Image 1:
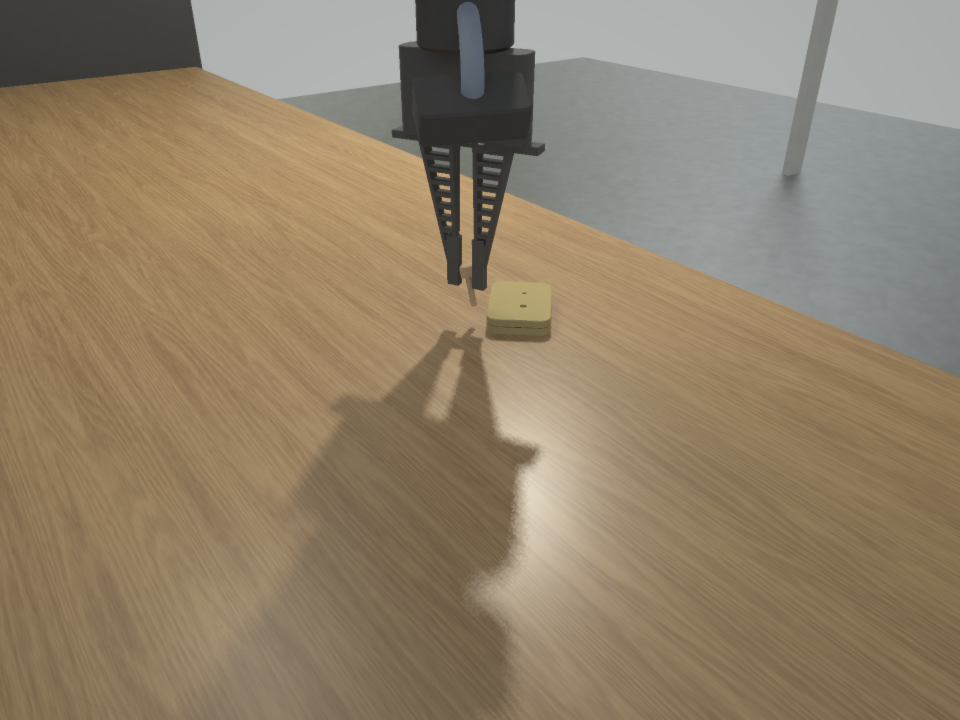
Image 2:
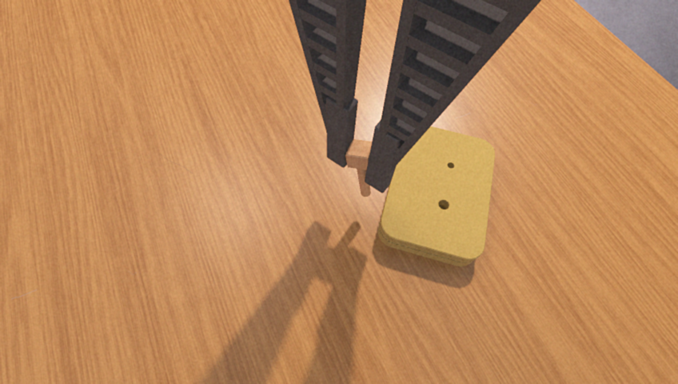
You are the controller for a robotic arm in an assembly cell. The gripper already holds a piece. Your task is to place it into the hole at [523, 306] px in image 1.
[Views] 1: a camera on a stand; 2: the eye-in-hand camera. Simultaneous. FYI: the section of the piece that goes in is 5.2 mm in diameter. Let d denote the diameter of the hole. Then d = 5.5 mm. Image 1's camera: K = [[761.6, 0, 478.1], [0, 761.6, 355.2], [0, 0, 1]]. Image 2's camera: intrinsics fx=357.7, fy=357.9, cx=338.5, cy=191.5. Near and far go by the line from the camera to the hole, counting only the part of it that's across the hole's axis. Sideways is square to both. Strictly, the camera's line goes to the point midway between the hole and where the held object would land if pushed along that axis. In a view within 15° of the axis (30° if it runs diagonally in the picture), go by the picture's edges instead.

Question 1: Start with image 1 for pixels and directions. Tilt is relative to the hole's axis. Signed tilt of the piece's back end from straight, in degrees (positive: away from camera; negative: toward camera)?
+6°
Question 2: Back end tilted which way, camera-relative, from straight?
Away from the camera.
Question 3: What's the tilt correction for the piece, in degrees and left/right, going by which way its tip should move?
11° left
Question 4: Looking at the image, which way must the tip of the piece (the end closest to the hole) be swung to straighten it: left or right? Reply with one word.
left
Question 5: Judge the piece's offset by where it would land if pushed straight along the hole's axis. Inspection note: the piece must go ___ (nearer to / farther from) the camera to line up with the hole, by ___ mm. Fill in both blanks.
Farther from, 3.9 mm
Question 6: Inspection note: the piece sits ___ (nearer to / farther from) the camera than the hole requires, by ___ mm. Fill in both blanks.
Nearer to, 3.9 mm
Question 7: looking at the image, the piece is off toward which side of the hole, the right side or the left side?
the left side
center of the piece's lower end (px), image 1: (474, 305)
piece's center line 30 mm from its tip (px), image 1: (466, 270)
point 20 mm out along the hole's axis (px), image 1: (524, 283)
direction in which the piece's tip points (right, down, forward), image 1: [0.19, 0.89, 0.41]
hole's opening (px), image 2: (443, 204)
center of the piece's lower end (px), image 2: (365, 192)
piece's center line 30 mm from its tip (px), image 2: (360, 154)
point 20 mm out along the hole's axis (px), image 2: (456, 186)
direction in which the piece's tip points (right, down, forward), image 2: [0.14, 0.56, 0.82]
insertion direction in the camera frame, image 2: [-0.03, 0.45, 0.89]
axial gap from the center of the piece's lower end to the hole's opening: 2.0 mm
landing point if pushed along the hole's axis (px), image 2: (365, 194)
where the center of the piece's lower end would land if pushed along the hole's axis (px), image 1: (474, 307)
